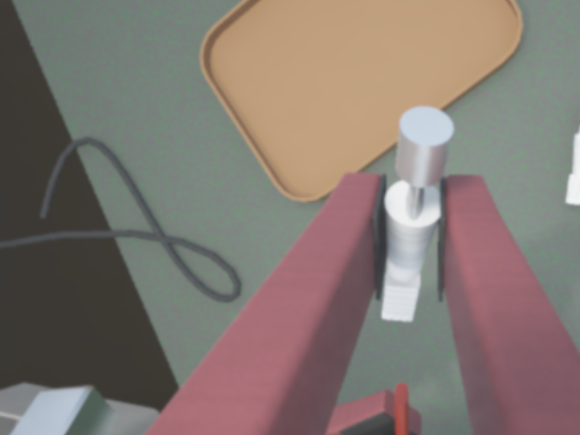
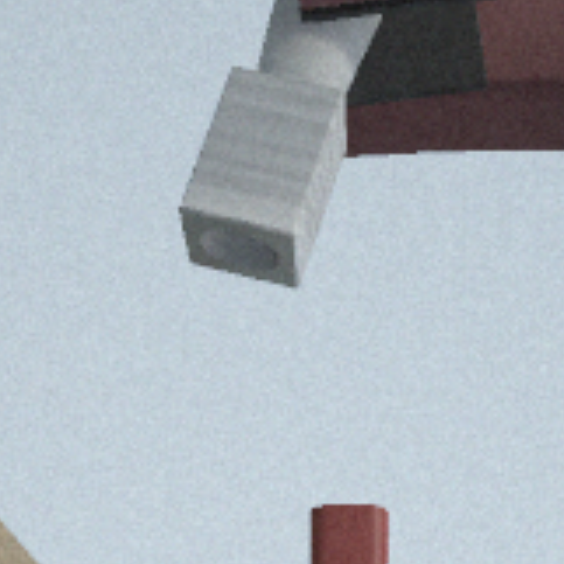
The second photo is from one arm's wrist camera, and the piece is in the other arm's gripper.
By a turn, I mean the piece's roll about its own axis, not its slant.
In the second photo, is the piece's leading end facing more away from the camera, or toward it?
Toward
